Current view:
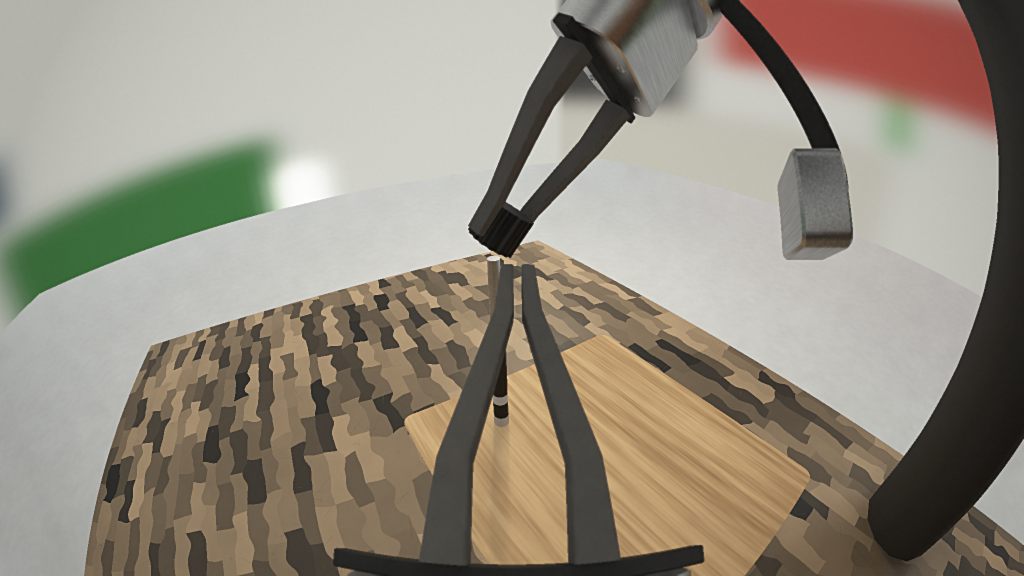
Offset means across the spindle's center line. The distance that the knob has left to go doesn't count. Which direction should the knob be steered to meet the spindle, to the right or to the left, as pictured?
It should be steered to the right.

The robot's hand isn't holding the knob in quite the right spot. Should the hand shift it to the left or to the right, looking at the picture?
It should shift it to the right.

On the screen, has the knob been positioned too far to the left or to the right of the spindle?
It has been positioned too far to the left.

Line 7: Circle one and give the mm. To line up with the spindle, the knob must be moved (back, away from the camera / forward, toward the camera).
Back, away from the camera, 10.4 mm

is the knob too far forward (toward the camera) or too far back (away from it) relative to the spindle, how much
too far forward, 10.4 mm

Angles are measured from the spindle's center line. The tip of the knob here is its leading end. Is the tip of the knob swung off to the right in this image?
No.

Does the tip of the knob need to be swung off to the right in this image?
Yes.

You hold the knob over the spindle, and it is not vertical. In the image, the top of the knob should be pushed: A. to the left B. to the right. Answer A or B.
A

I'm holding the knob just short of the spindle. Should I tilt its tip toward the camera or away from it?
Away from the camera.

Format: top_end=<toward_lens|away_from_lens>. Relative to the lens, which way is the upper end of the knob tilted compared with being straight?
top_end=away_from_lens
